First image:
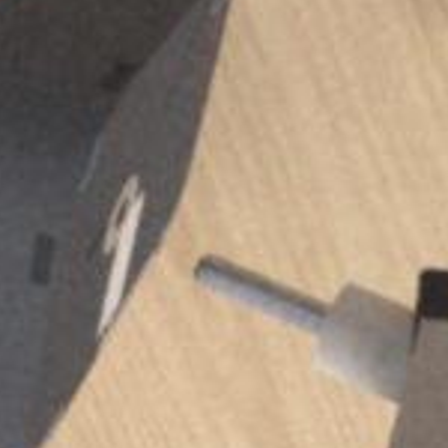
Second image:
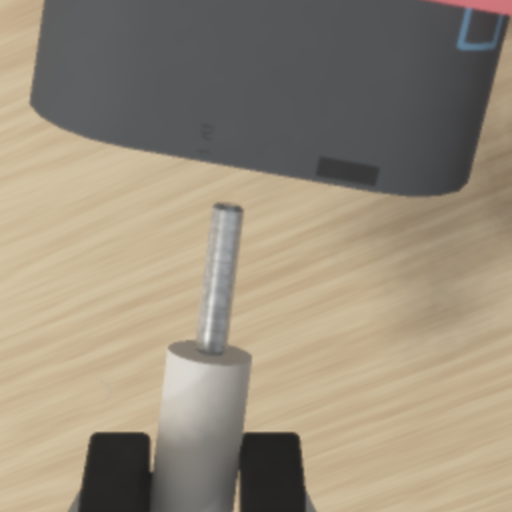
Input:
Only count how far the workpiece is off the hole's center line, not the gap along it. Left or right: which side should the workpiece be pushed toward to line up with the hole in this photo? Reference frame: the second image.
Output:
right

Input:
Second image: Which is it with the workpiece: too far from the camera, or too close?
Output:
Too close to the camera, 2.7 mm.

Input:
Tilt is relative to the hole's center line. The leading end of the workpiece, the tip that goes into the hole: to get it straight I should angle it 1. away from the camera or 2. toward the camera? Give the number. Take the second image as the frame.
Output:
2

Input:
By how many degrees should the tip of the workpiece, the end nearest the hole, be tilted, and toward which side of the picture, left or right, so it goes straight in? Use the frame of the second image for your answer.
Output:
4° to the right

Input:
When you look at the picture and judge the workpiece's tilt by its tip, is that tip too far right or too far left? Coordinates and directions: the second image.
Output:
The tip is too far left.
